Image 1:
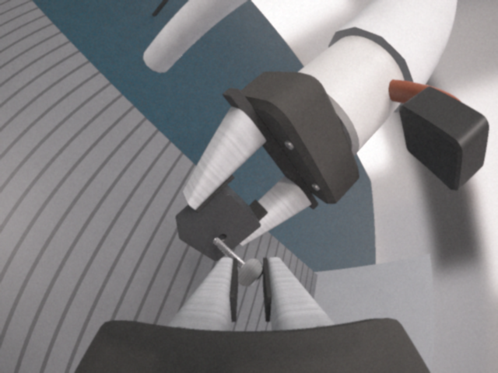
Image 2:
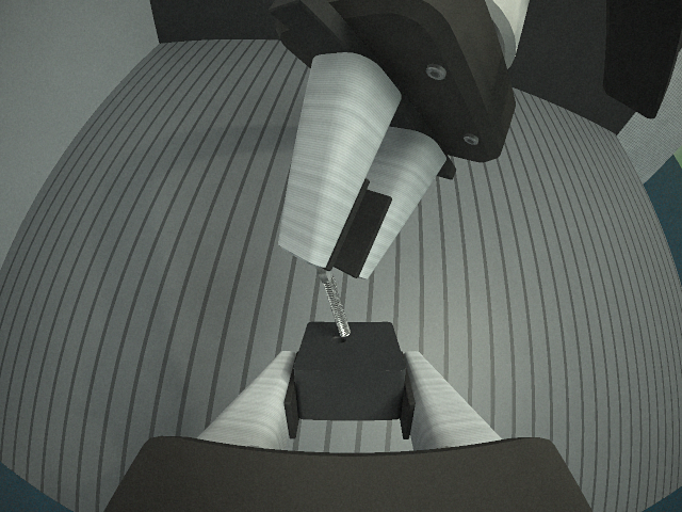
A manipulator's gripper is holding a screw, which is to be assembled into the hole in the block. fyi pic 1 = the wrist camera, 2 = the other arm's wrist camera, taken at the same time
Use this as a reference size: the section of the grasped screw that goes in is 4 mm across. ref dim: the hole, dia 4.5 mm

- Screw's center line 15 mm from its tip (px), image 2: [334, 299]
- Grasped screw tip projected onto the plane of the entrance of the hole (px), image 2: [345, 335]
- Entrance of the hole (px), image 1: [222, 237]
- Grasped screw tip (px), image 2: [345, 333]
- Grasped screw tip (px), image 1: [215, 240]
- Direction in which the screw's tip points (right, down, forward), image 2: [0.23, 0.86, 0.45]
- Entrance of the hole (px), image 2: [338, 339]
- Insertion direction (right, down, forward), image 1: [-0.36, -0.49, 0.80]

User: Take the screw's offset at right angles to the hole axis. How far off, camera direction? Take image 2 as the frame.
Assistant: 3 mm too far from the camera.

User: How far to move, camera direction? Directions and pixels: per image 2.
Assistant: 3 mm toward the camera.

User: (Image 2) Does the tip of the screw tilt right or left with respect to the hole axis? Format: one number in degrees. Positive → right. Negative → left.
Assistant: 13
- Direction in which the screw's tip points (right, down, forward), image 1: [-0.66, -0.41, 0.63]
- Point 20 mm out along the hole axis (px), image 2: [338, 283]

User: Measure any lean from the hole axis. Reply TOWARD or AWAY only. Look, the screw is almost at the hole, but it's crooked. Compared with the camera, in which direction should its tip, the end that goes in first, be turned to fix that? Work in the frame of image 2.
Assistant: TOWARD

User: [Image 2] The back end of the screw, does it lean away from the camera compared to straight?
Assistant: No
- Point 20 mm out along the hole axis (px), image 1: [233, 263]
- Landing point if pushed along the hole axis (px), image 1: [215, 239]

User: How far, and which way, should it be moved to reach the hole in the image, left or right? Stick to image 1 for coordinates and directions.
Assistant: 4 mm right

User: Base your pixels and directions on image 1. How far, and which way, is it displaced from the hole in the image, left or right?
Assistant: 4 mm left
